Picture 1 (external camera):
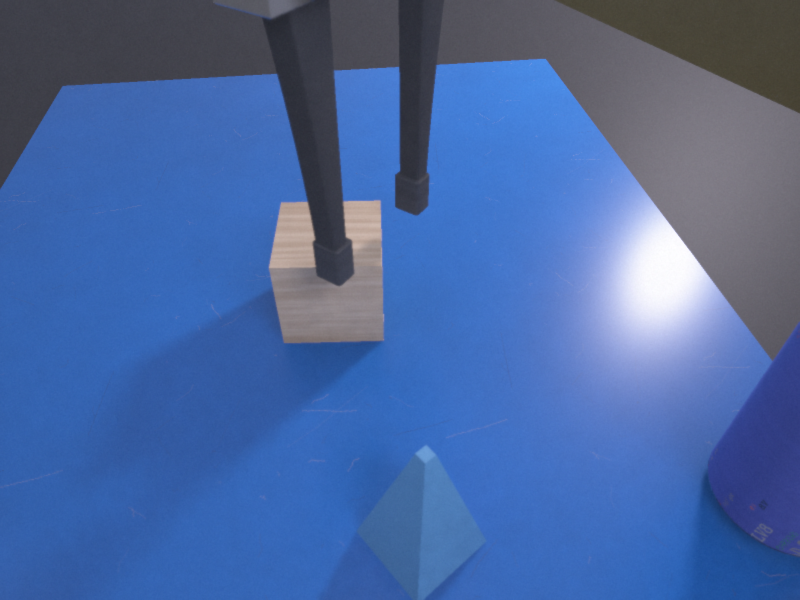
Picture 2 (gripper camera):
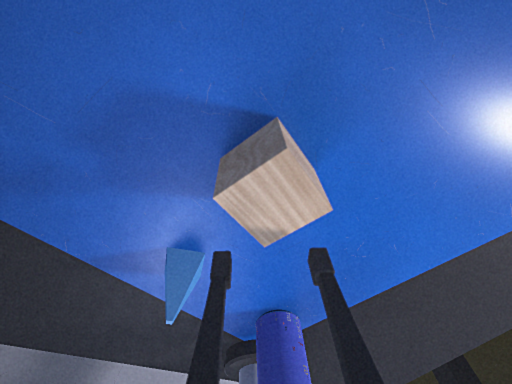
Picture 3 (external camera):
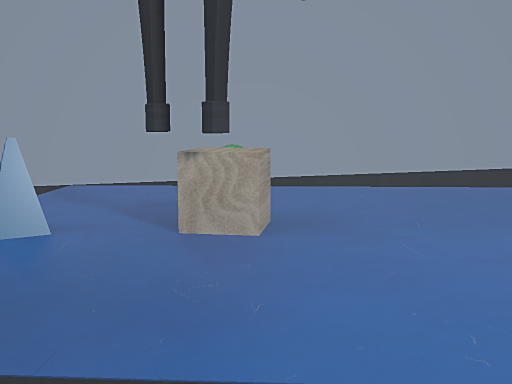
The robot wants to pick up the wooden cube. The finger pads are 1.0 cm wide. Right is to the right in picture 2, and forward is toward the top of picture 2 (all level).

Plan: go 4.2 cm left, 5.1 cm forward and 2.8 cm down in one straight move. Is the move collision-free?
No
